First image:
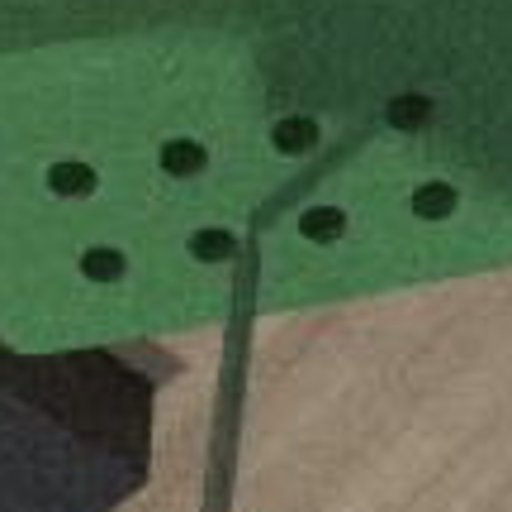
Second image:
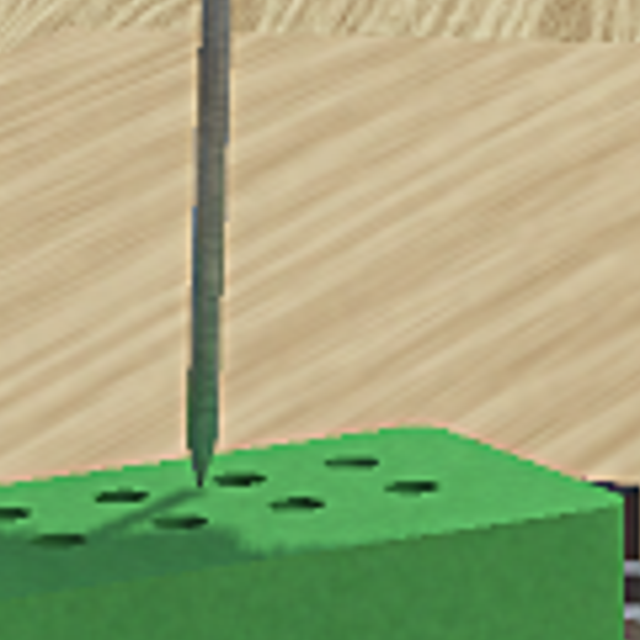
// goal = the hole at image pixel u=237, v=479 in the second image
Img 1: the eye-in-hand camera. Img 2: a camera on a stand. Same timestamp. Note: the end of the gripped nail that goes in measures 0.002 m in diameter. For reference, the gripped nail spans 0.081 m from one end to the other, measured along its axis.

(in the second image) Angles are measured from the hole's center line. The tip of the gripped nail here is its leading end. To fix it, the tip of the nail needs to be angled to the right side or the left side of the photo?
It needs to be angled to the right side.
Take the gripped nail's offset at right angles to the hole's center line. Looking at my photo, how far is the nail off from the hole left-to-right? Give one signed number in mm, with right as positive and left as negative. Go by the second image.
-2.4 mm
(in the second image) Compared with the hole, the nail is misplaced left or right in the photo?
Left
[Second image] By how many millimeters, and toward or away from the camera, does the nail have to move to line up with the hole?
2.2 mm away from the camera.
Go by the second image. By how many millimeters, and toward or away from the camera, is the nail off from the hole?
2.2 mm toward the camera.
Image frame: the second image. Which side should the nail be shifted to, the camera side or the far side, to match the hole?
The far side, 2.2 mm.
